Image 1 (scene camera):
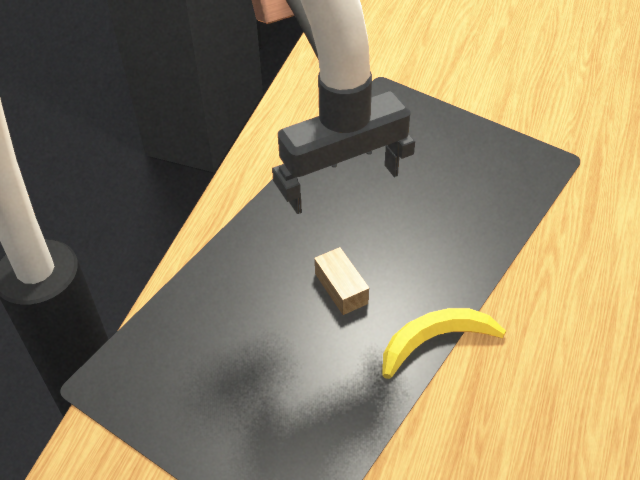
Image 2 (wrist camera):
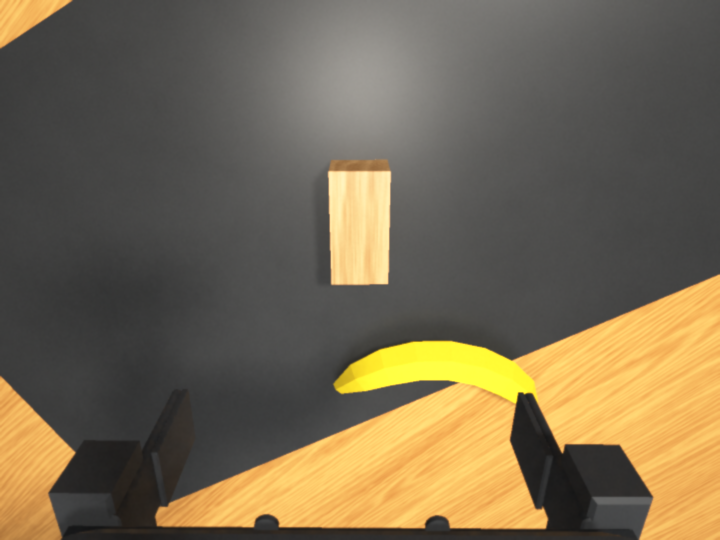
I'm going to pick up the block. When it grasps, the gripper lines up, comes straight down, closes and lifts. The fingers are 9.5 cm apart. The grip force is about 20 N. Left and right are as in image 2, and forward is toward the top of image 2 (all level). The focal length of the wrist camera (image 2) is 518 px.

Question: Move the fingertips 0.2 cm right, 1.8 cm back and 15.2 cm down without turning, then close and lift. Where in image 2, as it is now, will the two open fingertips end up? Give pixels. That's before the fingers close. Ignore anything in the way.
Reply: (276, 263) and (440, 265)

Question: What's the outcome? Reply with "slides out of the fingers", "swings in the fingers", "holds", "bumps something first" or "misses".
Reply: holds

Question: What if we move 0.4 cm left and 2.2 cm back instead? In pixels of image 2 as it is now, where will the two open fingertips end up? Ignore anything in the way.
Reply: (188, 470) and (491, 473)

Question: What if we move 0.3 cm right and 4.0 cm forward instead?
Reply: (183, 293) and (542, 296)

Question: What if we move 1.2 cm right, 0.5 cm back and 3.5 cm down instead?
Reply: (257, 360) and (519, 363)

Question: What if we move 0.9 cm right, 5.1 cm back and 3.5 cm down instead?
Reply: (258, 457) and (496, 458)

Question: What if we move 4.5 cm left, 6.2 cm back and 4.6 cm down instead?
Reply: (138, 458) and (361, 460)

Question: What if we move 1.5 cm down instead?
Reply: (206, 382) and (500, 384)

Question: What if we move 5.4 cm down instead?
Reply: (232, 321) and (475, 324)
